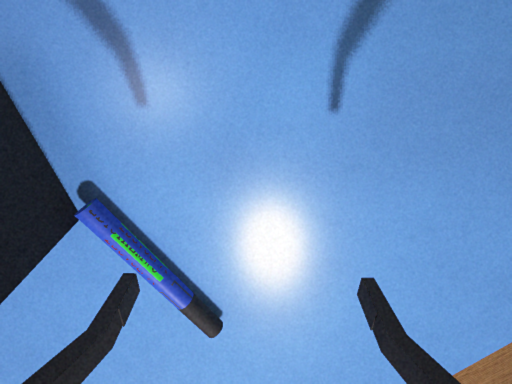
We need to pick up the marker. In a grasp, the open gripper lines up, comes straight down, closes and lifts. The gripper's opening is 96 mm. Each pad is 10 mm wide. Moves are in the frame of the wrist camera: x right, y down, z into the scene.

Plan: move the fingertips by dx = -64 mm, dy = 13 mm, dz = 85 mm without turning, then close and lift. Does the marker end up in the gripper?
Yes.

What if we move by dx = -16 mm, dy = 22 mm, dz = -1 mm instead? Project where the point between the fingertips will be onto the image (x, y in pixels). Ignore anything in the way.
[213, 336]

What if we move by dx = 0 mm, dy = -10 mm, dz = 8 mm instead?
[249, 256]

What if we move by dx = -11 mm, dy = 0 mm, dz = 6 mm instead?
[225, 279]

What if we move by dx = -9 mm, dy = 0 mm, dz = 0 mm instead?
[227, 283]
